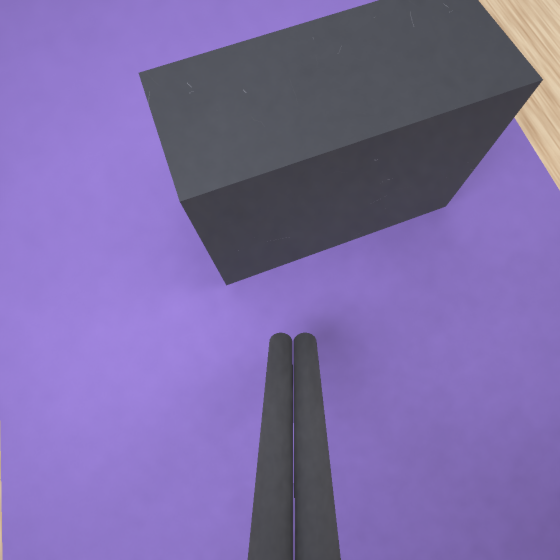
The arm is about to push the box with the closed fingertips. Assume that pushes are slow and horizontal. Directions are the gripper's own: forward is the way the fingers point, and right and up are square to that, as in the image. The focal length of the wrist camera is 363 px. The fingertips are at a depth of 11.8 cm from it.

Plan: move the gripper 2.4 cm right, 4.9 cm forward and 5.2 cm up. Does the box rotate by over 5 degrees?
Yes

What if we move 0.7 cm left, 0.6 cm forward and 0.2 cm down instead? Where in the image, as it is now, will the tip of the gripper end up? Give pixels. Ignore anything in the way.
[271, 347]

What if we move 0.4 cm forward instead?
[292, 344]
